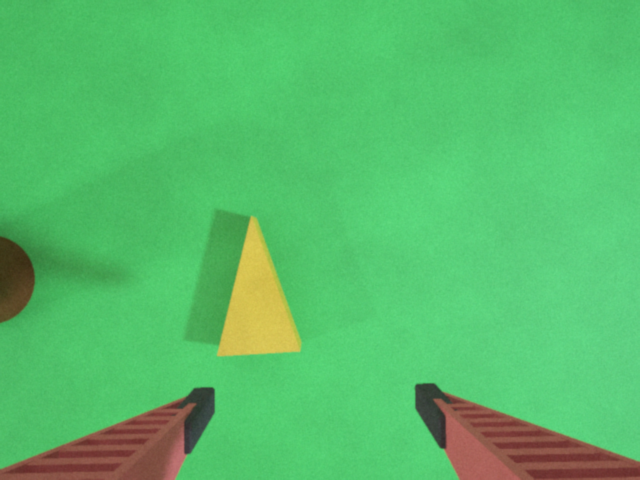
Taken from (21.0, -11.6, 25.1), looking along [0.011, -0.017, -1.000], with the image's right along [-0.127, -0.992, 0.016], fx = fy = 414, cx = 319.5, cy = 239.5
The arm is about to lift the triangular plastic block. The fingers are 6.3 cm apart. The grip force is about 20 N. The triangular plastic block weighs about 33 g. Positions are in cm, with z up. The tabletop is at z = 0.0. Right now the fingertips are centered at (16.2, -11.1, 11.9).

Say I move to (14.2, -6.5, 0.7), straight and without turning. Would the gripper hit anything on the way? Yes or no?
No

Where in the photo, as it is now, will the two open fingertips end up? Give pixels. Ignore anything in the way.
(186, 373) and (294, 371)

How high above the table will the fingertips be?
0.7 cm
